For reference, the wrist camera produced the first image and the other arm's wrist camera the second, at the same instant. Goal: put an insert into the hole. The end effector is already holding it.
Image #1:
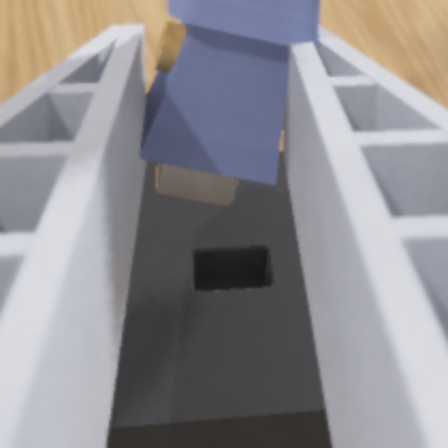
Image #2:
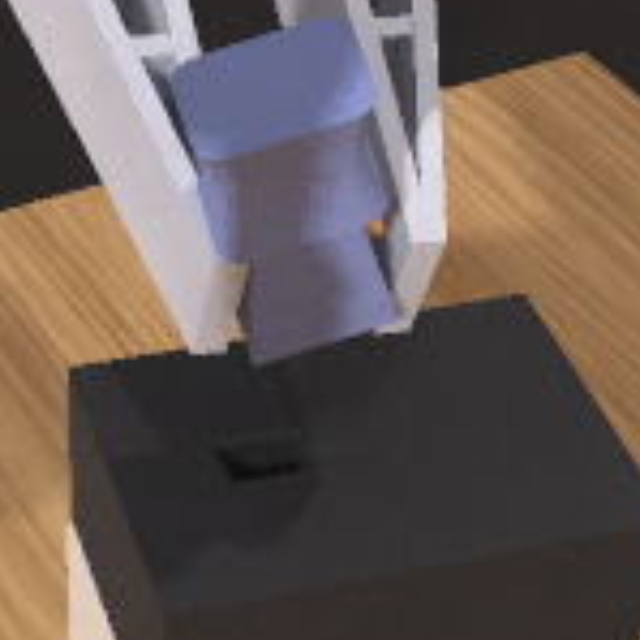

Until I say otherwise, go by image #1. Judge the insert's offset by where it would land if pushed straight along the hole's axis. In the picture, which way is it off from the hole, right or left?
left
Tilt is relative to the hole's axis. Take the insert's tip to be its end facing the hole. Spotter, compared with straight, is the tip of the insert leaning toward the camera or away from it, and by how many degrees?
Toward the camera, 15°
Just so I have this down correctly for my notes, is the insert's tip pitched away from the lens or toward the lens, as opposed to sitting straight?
Toward
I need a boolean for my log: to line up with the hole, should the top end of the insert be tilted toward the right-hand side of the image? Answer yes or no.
no
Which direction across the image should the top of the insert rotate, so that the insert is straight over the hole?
Left
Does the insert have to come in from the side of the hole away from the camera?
No
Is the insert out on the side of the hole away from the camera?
No
